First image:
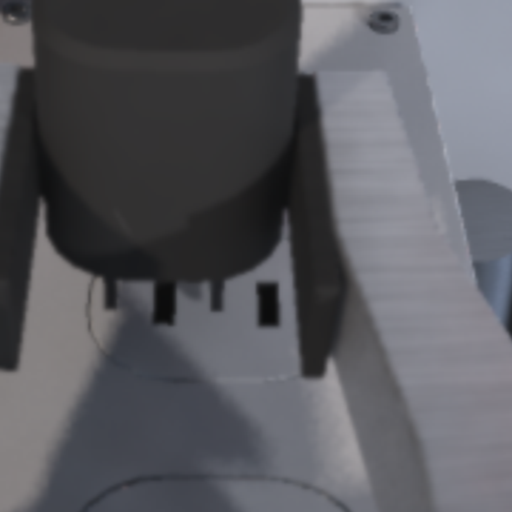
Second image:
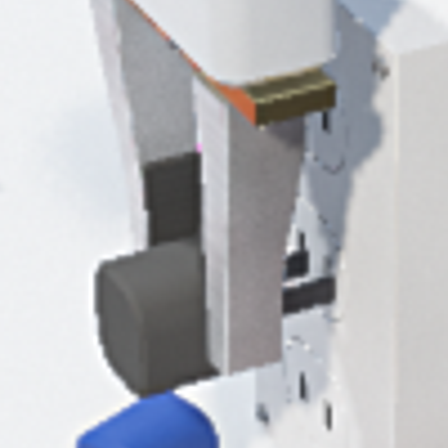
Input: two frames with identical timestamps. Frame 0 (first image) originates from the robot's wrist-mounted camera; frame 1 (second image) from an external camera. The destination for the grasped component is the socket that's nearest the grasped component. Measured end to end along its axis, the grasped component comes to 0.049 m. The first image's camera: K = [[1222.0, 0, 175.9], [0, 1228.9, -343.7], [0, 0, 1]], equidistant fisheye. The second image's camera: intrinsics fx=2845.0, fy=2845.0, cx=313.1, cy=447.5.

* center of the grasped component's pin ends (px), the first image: [163, 294]
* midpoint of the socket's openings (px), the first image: [216, 303]
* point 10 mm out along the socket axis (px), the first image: [219, 250]
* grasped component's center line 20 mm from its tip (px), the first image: [165, 181]
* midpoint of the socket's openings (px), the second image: [314, 258]
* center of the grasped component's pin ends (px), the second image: [322, 274]
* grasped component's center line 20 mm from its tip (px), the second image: [239, 297]
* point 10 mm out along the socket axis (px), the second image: [273, 269]
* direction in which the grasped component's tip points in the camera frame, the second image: [0.89, -0.27, 0.36]
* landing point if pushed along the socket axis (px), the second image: [327, 273]
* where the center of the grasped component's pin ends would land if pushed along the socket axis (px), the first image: [163, 300]
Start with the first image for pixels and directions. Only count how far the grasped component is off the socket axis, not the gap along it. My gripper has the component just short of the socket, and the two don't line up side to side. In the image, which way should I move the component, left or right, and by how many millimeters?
Right, 6.5 mm
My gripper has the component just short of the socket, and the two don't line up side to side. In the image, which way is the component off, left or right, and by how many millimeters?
Left, 6.5 mm
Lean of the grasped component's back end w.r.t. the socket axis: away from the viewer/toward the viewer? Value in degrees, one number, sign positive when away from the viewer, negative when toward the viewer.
0
